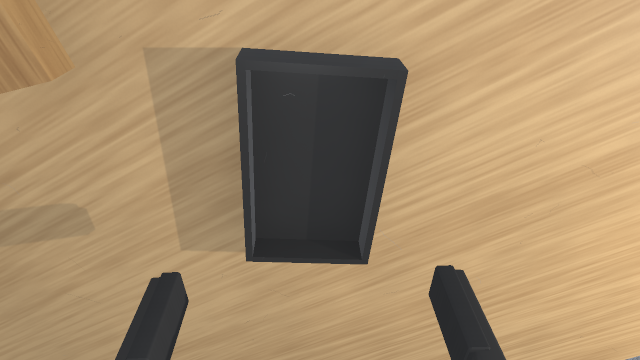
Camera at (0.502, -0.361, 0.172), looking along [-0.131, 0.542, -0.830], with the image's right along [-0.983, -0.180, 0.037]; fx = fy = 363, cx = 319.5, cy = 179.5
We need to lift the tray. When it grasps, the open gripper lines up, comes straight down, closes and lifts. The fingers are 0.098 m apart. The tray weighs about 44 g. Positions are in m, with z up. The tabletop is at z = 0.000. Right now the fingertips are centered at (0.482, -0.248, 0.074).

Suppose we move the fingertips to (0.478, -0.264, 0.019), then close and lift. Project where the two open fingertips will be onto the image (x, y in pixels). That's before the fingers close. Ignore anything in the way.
(224, 178) and (419, 175)

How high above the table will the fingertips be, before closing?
0.019 m

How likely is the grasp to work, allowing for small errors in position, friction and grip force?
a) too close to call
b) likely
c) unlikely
a

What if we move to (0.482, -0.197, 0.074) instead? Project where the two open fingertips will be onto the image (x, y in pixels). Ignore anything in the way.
(187, 359) and (394, 352)

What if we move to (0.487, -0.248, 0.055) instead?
(187, 250) and (409, 244)

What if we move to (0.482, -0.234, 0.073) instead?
(186, 308) and (419, 301)

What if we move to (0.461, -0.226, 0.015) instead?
(253, 233) and (423, 229)

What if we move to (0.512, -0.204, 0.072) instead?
(119, 342) and (335, 335)

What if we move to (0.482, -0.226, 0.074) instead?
(186, 321) and (413, 315)

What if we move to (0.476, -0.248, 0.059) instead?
(209, 260) and (435, 254)
